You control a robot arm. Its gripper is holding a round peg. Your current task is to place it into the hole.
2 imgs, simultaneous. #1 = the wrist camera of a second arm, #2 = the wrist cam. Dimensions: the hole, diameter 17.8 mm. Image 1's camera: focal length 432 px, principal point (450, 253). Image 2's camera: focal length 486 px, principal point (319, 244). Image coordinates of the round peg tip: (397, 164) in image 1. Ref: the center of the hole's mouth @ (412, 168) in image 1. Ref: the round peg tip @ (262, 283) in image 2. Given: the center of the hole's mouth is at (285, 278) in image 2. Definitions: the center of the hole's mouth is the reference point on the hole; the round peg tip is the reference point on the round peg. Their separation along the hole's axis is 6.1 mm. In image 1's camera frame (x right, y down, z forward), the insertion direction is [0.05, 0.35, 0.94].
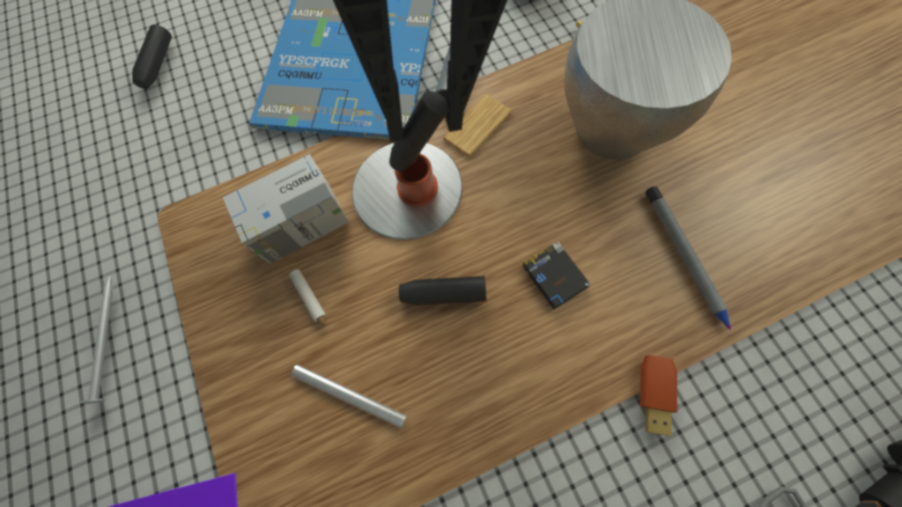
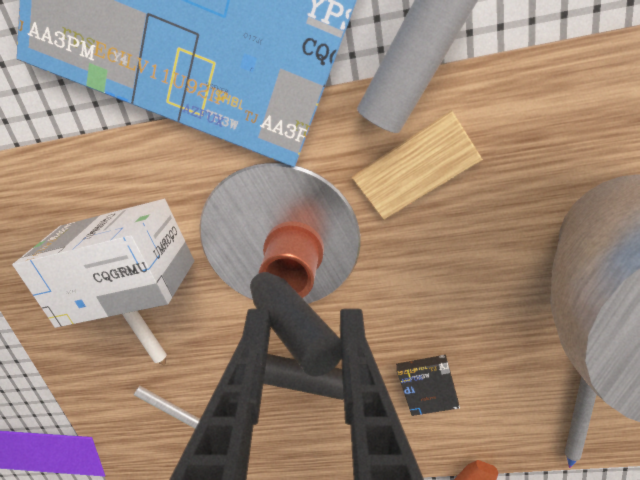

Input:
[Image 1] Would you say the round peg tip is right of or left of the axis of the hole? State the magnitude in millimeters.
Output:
8.4 mm left
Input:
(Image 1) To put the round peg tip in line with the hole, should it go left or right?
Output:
right
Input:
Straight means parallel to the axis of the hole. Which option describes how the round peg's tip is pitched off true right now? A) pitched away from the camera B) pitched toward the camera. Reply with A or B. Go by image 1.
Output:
B
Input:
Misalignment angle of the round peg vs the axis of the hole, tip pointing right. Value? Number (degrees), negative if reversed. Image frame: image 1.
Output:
-33.3
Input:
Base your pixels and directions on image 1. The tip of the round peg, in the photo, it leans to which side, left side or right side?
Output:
left
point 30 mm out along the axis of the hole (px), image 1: (405, 138)
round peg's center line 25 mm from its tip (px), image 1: (414, 136)
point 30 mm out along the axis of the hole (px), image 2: (273, 325)
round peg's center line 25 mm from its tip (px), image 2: (289, 315)
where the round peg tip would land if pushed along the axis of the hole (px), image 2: (265, 275)
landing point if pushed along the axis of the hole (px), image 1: (398, 169)
